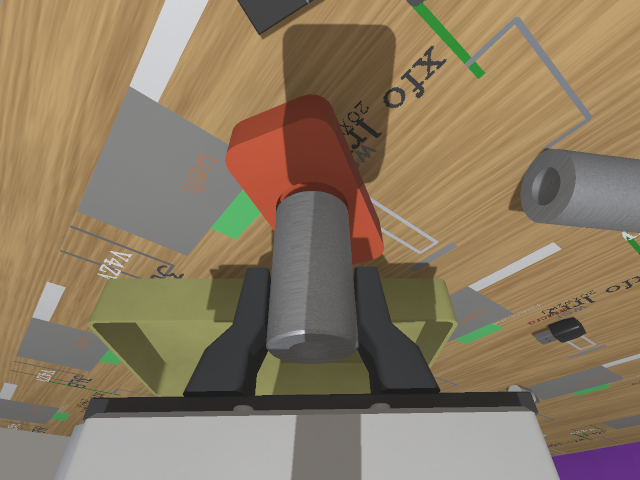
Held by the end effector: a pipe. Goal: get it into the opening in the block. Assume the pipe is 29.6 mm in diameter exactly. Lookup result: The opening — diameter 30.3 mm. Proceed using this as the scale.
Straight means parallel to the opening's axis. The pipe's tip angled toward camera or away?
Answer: toward
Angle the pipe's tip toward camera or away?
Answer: away
